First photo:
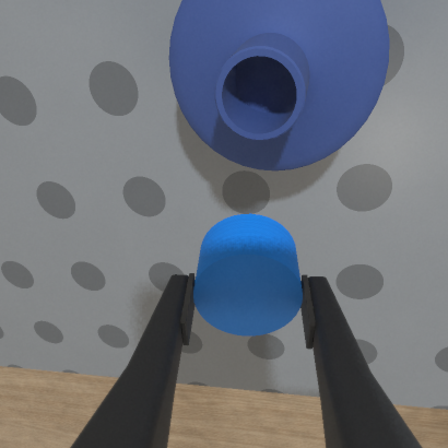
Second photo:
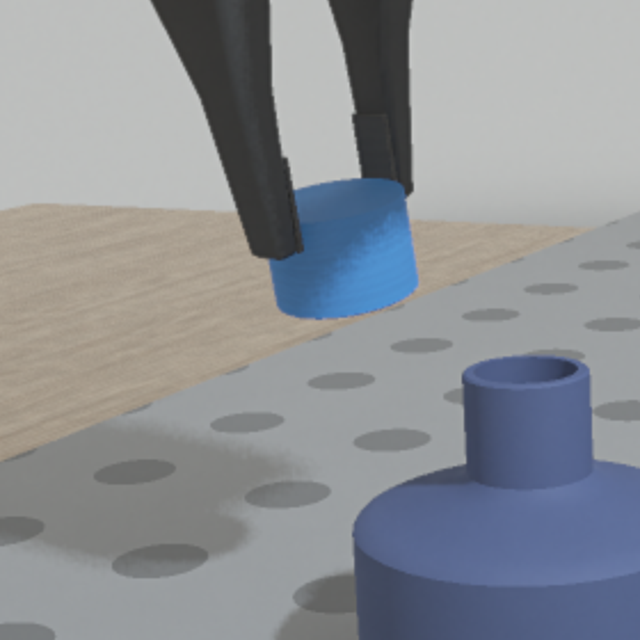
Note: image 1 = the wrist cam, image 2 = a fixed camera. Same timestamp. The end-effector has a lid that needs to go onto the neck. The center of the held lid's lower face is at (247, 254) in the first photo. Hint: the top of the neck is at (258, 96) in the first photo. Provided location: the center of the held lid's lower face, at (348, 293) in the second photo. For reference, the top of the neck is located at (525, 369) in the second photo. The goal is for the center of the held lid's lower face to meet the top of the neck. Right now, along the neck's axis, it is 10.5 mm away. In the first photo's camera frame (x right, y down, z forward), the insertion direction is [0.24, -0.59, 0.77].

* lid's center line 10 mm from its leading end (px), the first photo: (247, 275)
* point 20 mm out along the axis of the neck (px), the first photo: (244, 123)
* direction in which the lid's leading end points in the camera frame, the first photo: [0.07, -0.60, 0.80]
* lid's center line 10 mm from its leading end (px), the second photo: (339, 245)
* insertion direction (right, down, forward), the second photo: [0.05, 0.99, 0.15]
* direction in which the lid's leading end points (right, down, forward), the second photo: [0.14, 0.95, 0.28]
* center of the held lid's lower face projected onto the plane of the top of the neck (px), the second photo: (351, 345)
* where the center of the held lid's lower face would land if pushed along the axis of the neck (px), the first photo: (253, 235)

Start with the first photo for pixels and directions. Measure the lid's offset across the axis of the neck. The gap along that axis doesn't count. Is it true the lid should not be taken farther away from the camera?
Yes

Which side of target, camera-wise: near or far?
Far.

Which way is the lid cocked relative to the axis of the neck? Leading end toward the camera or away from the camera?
away

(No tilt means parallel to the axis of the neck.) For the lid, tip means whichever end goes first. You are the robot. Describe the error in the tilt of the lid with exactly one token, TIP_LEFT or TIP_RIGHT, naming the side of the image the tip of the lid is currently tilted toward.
TIP_LEFT
